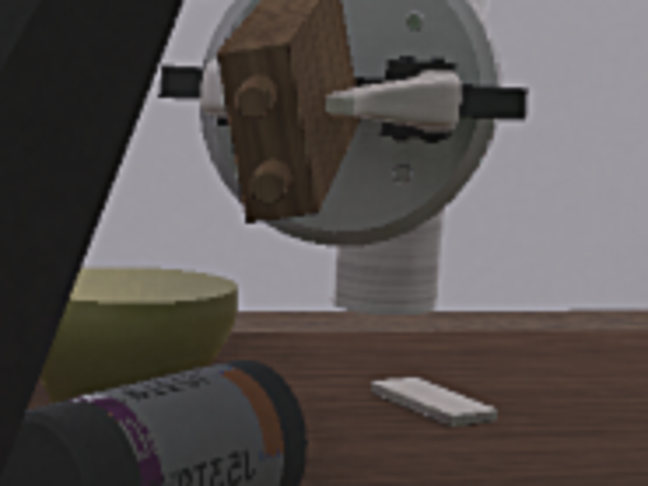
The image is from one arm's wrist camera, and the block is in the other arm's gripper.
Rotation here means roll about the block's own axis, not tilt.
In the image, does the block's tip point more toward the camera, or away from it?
Toward

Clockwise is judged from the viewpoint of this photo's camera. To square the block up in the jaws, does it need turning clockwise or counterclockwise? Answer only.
Clockwise

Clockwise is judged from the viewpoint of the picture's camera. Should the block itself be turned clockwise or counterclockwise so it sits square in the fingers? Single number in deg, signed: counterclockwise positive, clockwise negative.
-12
